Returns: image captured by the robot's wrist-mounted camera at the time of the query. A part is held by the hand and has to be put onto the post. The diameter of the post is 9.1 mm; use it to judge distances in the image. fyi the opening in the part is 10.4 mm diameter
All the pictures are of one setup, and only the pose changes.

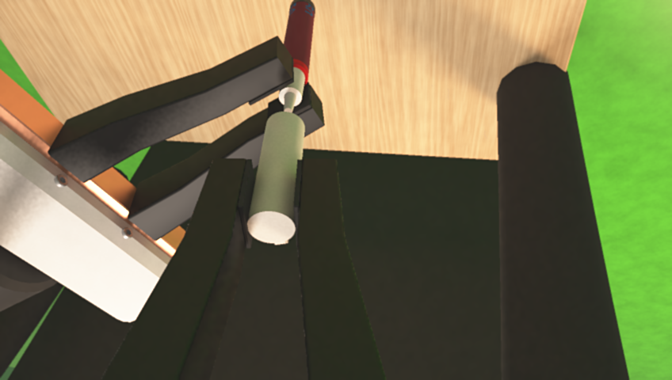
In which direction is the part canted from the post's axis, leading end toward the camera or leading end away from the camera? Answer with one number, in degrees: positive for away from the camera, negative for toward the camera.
0

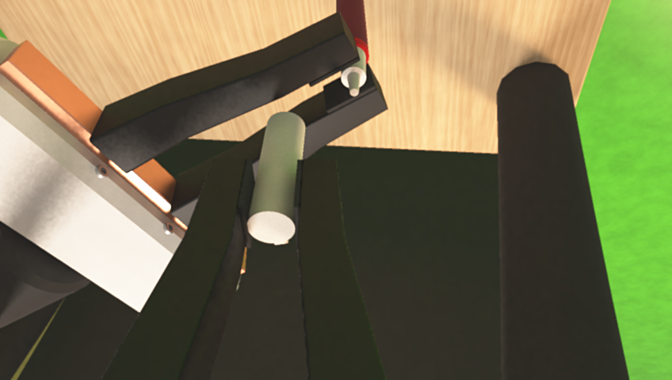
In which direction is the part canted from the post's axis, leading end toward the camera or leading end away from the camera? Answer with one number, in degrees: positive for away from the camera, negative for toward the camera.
0

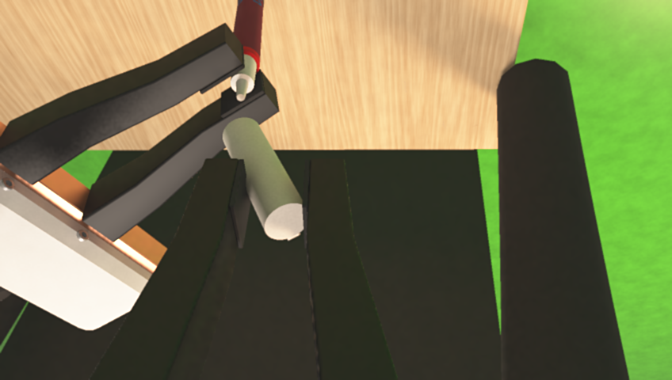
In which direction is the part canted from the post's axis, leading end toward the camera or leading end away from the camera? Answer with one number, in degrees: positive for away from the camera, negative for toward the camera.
+6
